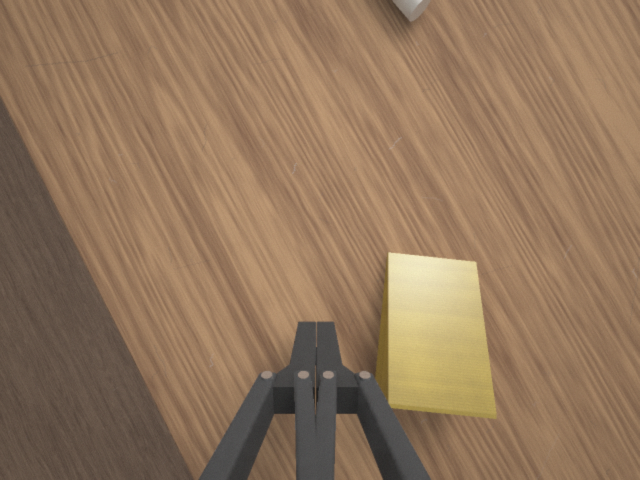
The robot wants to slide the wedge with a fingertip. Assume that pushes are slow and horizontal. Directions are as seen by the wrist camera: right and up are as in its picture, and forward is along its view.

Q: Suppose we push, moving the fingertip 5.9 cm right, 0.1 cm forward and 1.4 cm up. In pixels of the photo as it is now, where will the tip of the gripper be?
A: [422, 306]

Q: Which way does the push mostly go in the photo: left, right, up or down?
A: right

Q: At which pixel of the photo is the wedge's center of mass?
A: [430, 343]

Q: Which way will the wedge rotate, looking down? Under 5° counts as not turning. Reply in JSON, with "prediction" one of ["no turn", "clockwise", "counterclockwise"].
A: {"prediction": "clockwise"}
